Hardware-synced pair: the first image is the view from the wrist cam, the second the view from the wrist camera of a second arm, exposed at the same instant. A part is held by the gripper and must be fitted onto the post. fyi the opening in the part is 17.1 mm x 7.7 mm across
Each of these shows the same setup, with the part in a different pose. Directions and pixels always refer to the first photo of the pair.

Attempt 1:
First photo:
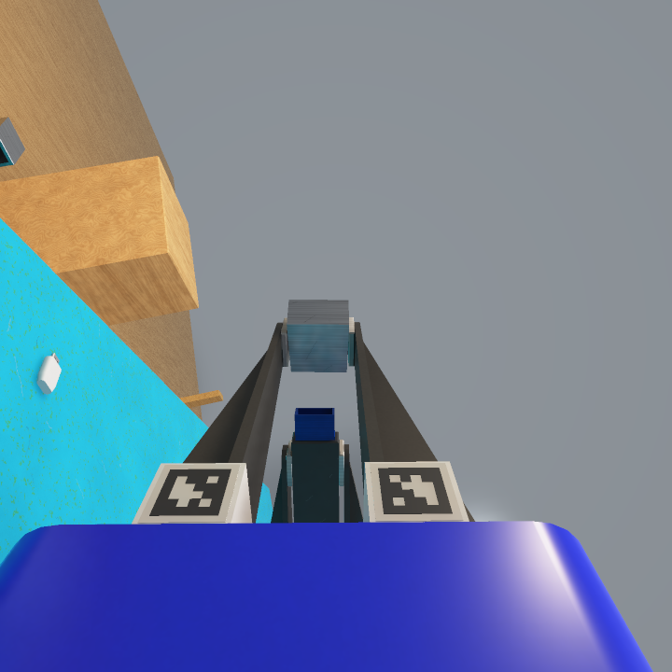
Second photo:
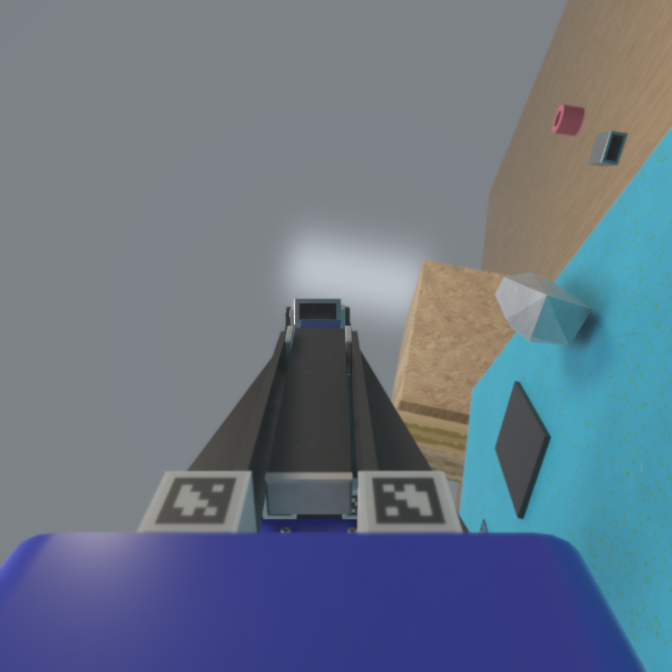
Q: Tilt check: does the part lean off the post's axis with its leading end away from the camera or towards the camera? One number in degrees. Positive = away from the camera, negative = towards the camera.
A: +32
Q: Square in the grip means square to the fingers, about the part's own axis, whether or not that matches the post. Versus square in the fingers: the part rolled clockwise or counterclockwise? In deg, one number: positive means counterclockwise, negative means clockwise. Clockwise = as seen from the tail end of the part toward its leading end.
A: 0
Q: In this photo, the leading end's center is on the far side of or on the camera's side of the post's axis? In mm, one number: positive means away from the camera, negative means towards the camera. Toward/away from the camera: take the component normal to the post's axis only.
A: -1.5
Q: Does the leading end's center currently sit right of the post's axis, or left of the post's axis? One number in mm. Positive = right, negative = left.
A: +2.1
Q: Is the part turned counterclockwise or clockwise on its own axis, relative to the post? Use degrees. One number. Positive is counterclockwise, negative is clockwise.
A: 0

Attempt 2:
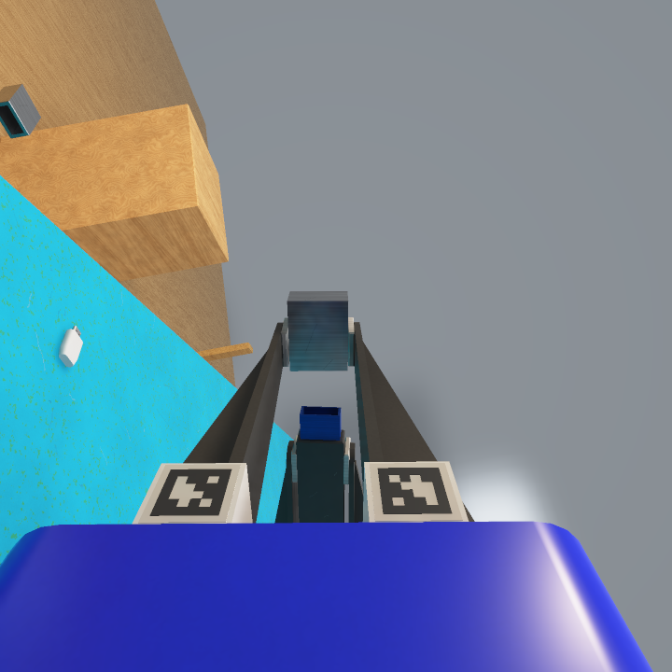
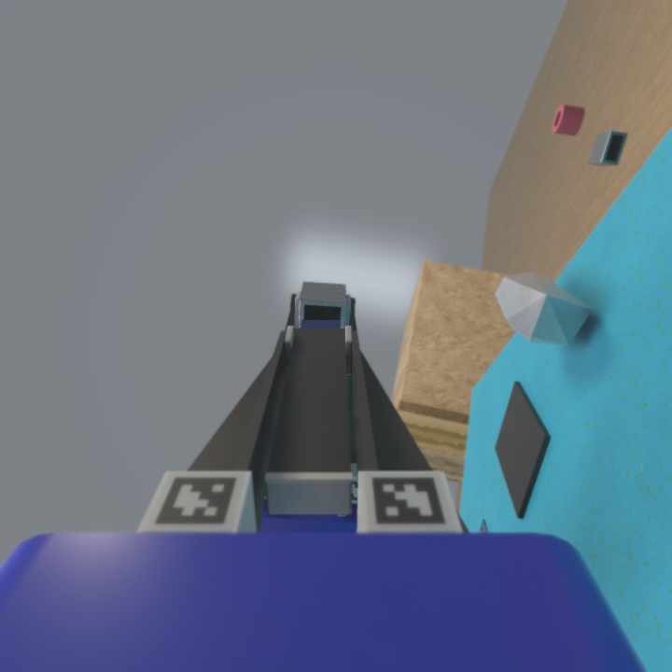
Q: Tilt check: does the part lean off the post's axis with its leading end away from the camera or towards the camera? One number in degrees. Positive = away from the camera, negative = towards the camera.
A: 0
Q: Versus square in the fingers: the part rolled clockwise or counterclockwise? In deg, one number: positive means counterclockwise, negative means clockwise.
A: 0
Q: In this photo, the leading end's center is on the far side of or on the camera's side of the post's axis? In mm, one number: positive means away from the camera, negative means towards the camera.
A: -2.1
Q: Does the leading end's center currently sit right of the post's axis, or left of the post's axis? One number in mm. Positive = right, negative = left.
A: -0.2
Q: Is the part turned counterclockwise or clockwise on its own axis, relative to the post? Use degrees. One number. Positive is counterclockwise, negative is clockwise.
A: +4

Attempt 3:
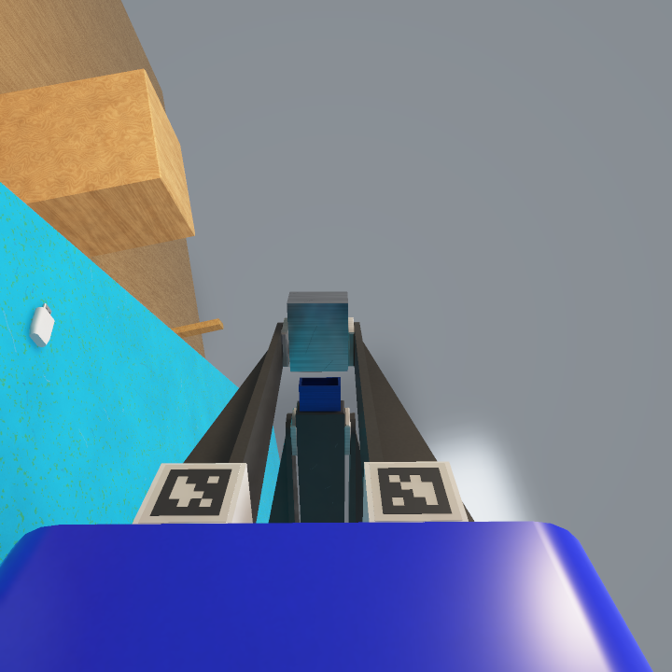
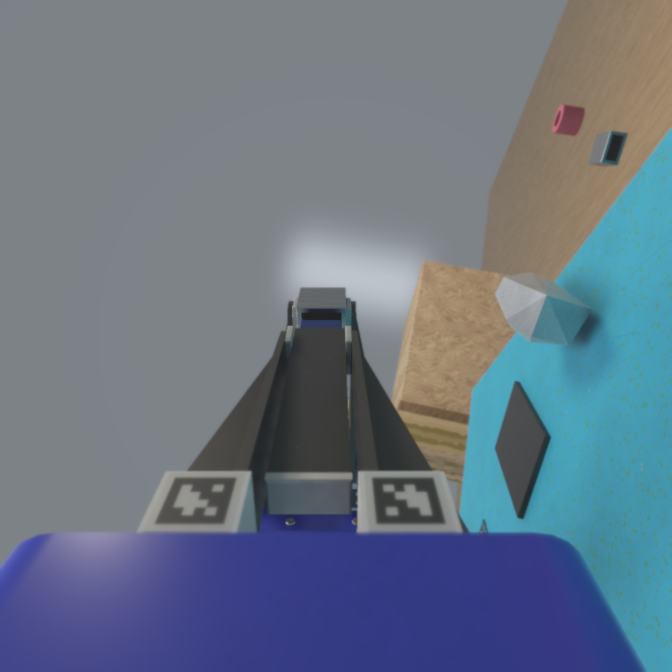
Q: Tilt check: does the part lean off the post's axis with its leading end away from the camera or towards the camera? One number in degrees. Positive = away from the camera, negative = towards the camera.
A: 0
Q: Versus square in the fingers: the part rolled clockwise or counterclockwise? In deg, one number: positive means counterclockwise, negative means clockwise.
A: 0
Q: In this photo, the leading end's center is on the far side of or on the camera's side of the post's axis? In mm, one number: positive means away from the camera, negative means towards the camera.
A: 0.0
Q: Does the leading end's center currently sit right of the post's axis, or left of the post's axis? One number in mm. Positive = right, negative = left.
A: 0.0
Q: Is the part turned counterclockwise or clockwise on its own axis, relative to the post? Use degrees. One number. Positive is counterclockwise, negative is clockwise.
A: 0

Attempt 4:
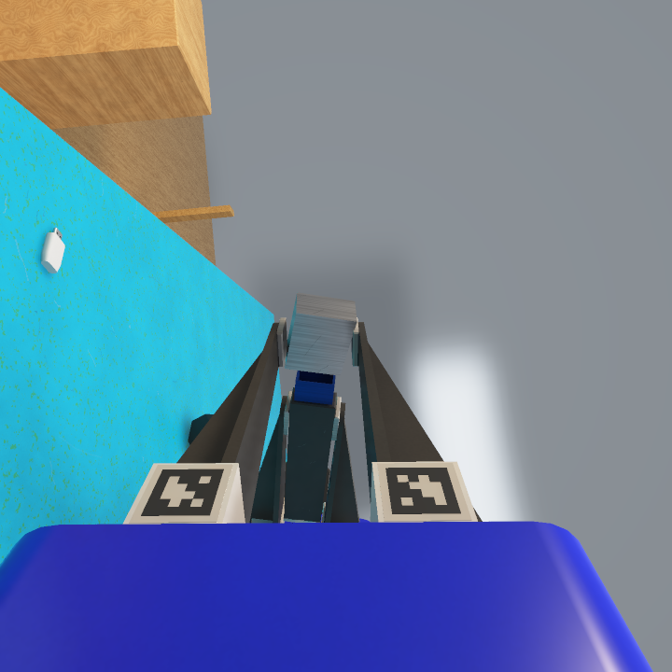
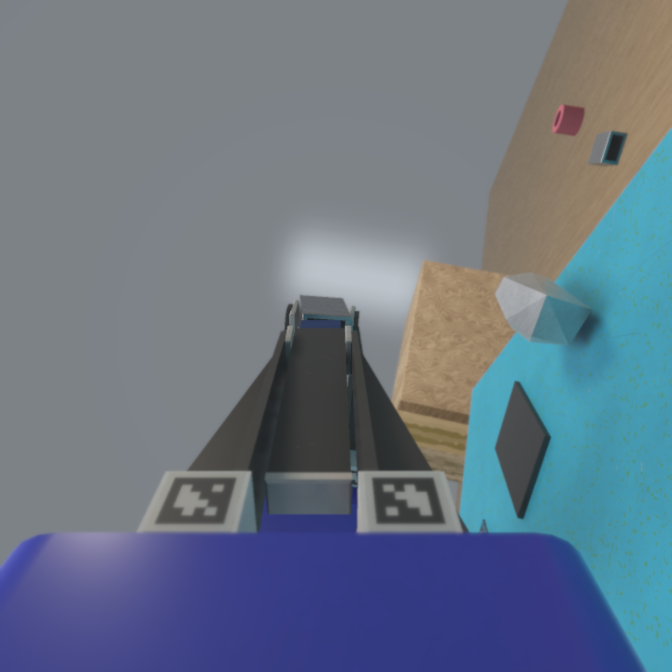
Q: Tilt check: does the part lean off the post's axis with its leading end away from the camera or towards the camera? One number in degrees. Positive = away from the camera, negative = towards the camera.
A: +3
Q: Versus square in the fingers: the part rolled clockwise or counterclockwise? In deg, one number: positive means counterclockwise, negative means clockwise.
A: +2
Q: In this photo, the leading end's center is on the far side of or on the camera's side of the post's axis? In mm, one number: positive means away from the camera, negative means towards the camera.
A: -5.1
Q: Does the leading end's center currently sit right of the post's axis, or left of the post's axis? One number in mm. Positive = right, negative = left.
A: -1.9
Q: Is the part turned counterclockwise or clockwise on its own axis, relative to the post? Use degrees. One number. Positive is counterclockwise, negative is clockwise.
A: +7

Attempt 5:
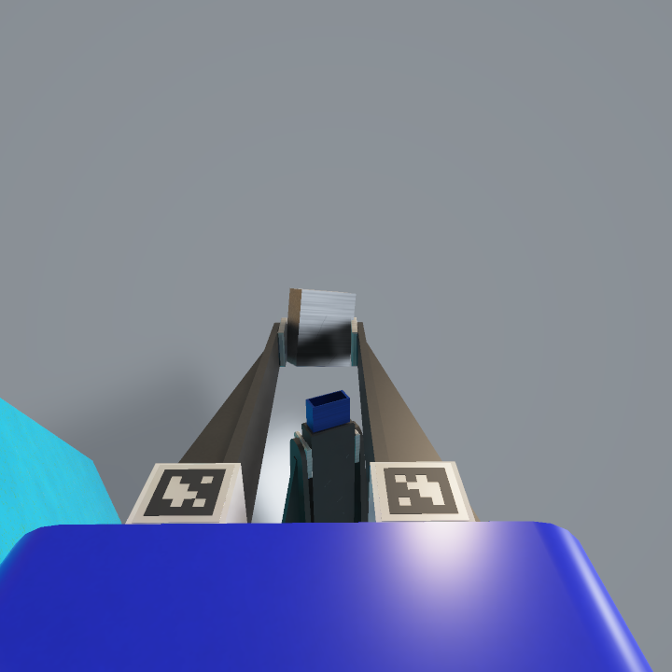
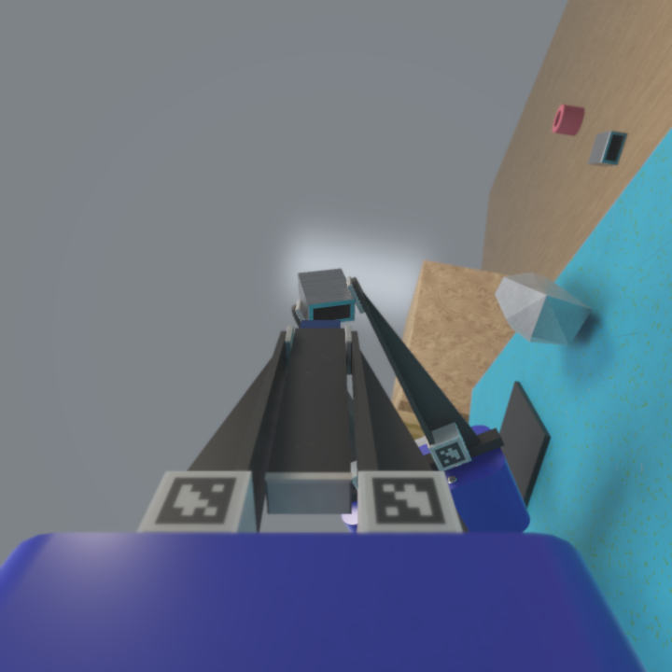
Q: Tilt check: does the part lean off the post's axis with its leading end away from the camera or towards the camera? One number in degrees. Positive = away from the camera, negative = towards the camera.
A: -19
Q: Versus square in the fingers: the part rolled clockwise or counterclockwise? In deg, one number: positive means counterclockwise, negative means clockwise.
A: +26
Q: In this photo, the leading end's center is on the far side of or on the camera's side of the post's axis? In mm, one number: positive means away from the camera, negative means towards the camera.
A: -1.8
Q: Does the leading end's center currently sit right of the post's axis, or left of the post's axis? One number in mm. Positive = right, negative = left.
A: -4.0
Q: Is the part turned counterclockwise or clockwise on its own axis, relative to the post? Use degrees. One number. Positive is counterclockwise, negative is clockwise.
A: -1

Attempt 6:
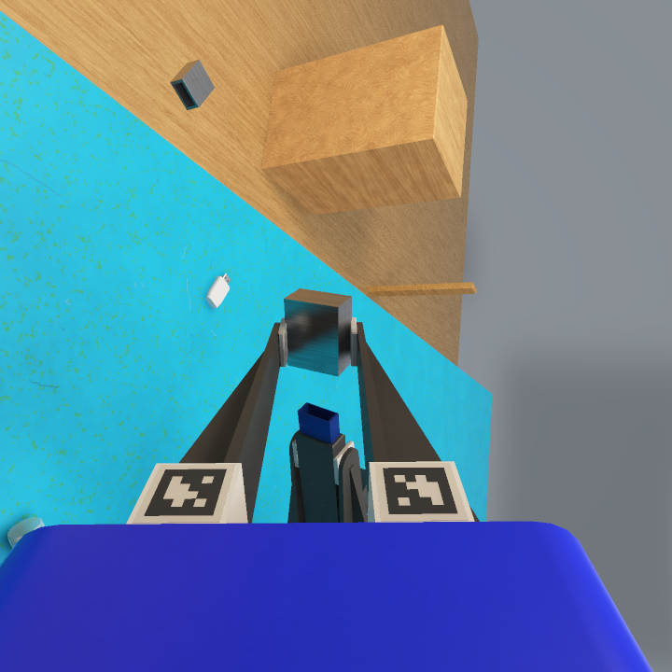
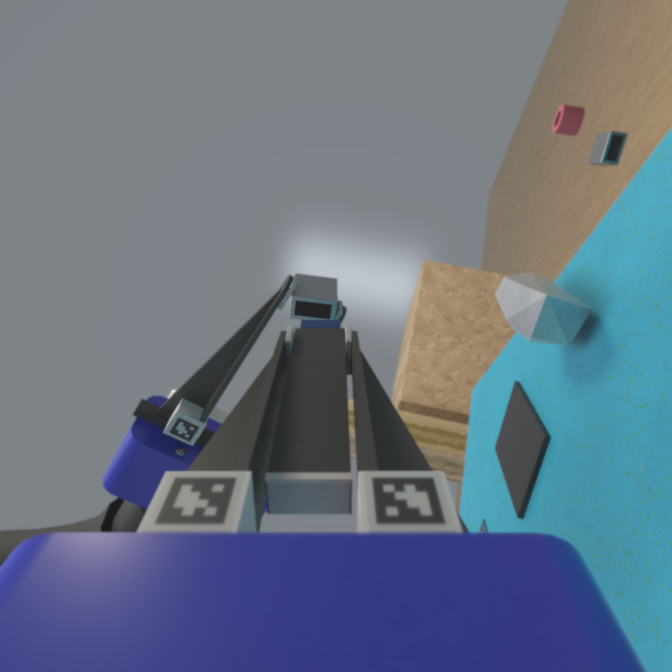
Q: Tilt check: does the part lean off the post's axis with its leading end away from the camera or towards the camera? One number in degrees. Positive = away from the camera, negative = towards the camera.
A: -4
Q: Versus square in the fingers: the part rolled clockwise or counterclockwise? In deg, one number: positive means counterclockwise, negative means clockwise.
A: -25
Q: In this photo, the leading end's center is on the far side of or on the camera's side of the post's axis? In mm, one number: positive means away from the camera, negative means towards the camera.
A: -4.3
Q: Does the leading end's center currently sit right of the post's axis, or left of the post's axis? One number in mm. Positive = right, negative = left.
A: +2.4
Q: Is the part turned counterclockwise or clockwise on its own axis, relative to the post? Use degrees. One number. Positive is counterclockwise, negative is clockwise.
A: +8
